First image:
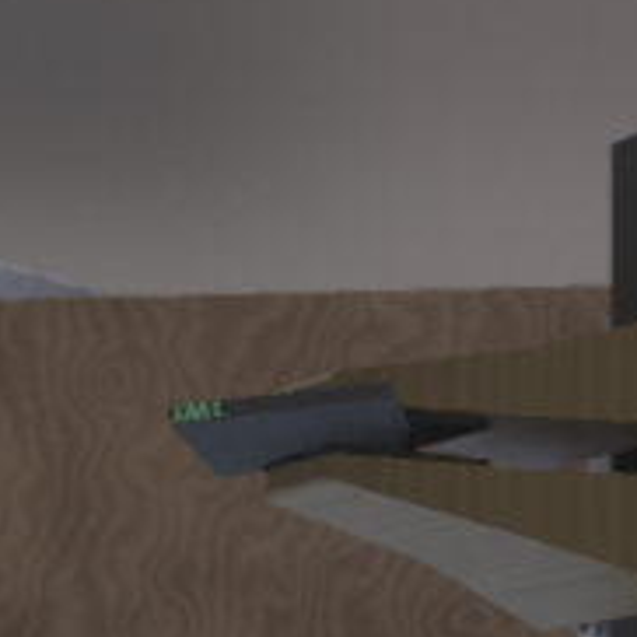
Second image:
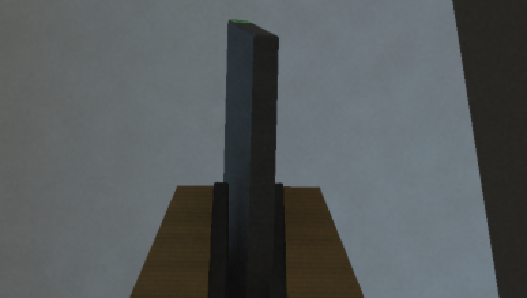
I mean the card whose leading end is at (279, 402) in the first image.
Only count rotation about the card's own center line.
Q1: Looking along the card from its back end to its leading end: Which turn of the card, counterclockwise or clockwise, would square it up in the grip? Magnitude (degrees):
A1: counterclockwise, 6°
